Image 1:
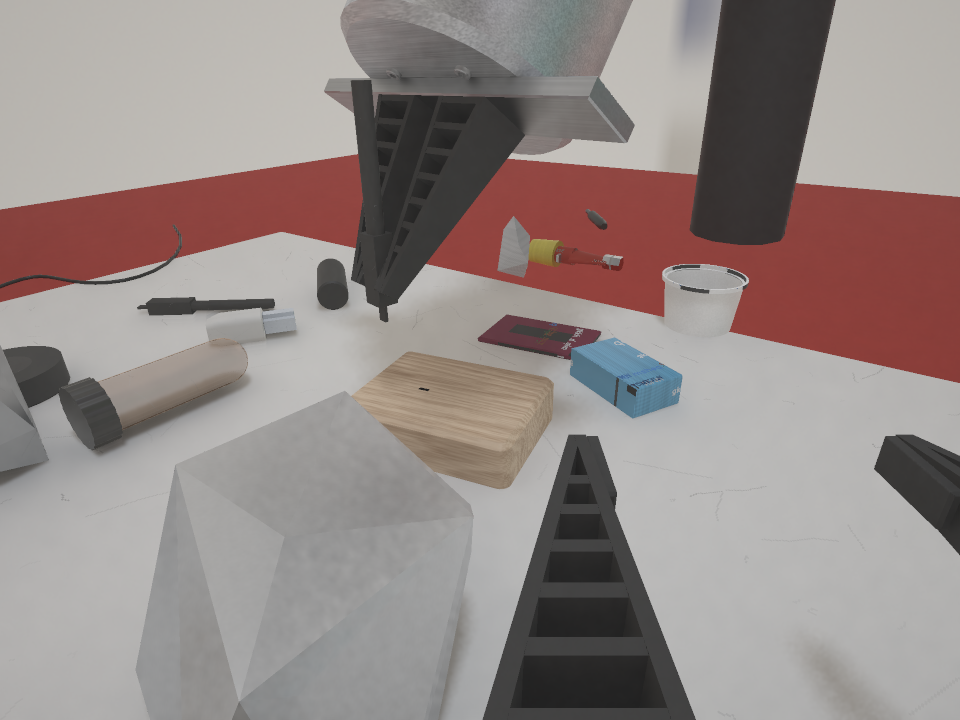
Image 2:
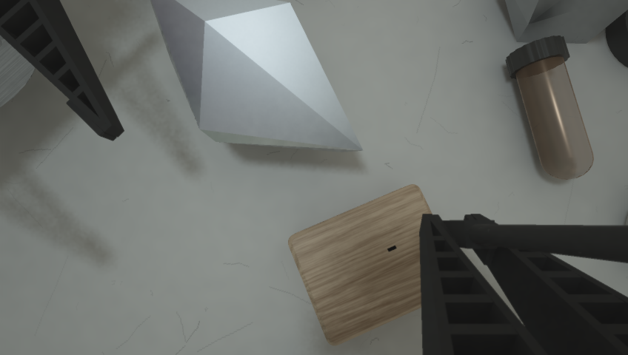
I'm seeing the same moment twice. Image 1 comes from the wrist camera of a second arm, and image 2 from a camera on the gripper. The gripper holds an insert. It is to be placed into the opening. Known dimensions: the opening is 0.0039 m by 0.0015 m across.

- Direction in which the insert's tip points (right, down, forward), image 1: [0.02, 0.89, 0.45]
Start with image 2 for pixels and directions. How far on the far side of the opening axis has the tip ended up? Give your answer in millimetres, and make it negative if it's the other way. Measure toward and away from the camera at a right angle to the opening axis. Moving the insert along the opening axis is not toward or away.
+7.5
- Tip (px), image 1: [384, 320]
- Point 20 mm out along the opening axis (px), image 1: [420, 338]
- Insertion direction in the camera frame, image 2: [0.00, 0.15, 0.99]
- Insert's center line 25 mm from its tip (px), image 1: [377, 248]
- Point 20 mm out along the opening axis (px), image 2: [405, 252]
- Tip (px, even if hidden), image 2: [435, 231]
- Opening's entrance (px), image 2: [392, 248]
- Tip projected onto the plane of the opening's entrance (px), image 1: [390, 388]
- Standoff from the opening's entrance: 26.3 mm
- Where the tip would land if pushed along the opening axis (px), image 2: [411, 229]
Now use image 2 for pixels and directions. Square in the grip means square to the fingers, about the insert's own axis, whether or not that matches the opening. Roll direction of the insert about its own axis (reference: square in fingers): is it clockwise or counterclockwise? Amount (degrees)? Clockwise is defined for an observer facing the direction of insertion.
Hard to tell from this view: probably between 15 deg clockwise and 14 deg counterclockwise. A closer look or another angle would help.
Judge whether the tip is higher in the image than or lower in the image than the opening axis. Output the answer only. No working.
Higher
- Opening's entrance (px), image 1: [423, 389]
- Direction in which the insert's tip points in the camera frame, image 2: [0.00, 0.15, 0.99]
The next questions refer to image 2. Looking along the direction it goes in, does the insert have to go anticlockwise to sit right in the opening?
Yes
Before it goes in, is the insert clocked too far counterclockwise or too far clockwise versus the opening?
clockwise
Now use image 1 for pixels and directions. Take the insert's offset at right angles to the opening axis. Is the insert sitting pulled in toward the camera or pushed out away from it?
Pushed out away from the camera, 2.9 mm.
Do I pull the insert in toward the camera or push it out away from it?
Pull it in toward the camera, 2.9 mm.
